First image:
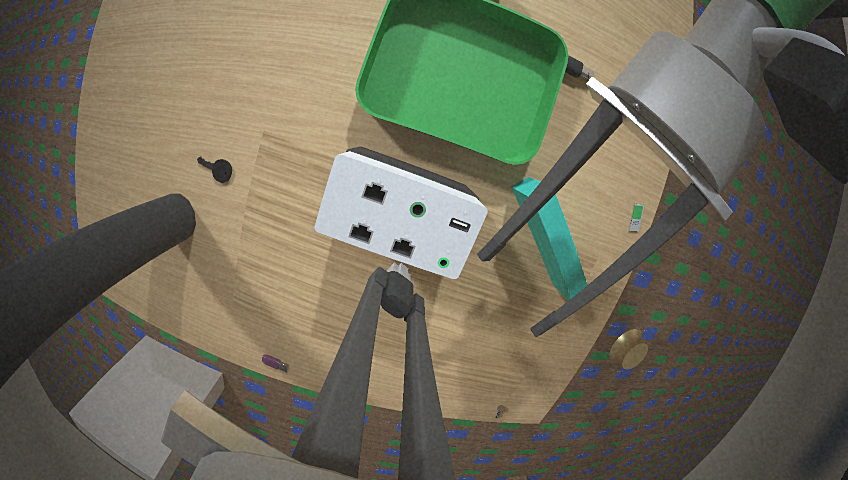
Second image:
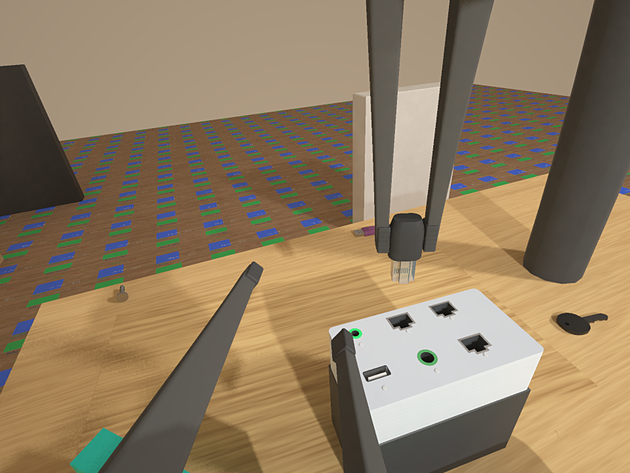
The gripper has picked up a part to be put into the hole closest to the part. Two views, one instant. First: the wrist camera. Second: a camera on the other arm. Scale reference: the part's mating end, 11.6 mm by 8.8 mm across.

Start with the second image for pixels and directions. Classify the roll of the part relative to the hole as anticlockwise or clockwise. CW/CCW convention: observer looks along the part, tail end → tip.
clockwise
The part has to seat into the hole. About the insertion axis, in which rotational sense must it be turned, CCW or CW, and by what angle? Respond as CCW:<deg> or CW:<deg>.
CCW:19
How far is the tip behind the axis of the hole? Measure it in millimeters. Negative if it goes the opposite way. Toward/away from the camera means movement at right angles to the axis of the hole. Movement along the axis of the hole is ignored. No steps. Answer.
3.1
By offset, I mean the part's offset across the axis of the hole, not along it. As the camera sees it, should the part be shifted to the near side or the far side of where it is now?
the near side
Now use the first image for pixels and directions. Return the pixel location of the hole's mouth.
[402, 248]
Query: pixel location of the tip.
[398, 272]
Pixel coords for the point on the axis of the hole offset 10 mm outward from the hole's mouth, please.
[402, 254]
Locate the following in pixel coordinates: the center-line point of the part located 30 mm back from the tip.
[396, 298]
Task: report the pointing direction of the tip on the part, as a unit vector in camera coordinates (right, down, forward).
[0.00, -0.29, 0.96]
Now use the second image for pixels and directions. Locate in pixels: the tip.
[401, 277]
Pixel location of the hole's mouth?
[400, 320]
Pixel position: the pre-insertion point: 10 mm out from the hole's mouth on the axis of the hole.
[401, 307]
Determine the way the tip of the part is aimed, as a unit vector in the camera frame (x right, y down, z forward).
[0.06, 0.85, 0.52]
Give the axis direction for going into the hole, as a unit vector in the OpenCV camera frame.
[0.06, 0.85, 0.52]
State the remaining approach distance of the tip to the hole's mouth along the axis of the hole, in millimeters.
29.3 mm
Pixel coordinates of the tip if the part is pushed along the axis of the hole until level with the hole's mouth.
[398, 316]
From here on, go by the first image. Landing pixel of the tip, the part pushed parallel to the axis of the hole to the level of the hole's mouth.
[400, 253]
